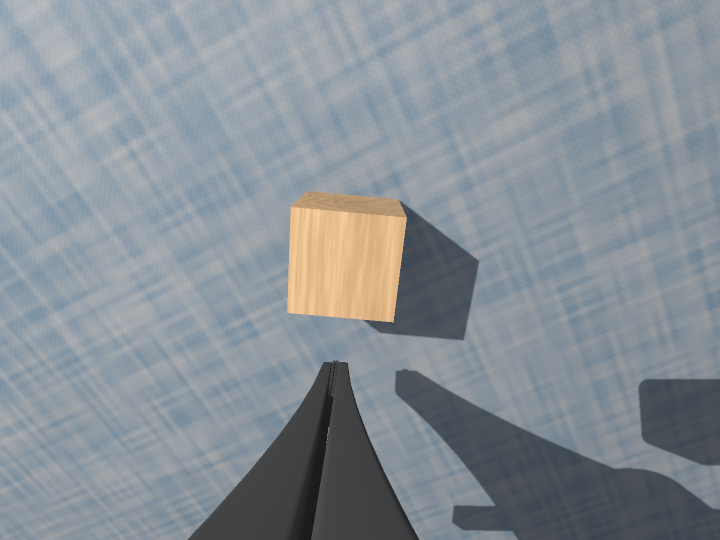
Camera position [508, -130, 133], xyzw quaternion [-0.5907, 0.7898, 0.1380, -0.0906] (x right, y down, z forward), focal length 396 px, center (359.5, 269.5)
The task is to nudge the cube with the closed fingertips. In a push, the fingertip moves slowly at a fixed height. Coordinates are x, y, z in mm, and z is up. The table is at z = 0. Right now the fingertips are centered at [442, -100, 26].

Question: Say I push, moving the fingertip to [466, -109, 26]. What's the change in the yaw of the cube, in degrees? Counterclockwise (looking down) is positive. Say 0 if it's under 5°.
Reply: 0

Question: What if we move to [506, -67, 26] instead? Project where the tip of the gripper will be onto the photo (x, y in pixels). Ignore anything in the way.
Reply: [148, 210]

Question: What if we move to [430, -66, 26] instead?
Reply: [247, 428]
